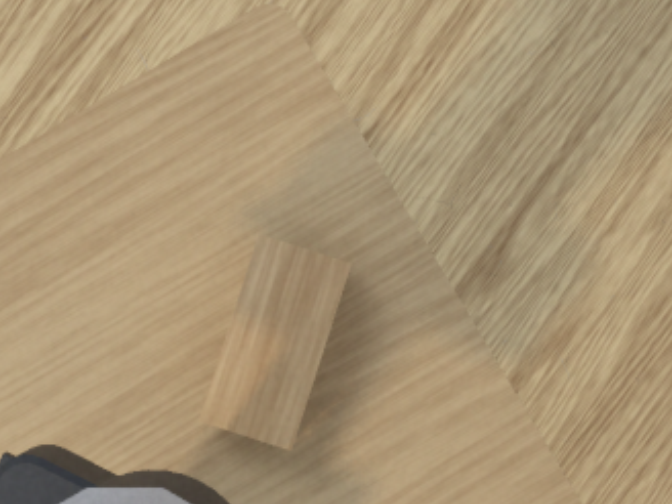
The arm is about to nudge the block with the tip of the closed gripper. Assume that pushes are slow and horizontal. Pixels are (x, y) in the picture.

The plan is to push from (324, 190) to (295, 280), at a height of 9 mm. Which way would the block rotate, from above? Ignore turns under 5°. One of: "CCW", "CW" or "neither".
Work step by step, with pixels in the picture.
In the picture, it goes mostly down.
The center of mass is at (275, 341).
The push's line passes through the center of mass.
Pushing down, through the center of mass, slides it with almost no turn.
Answer: neither
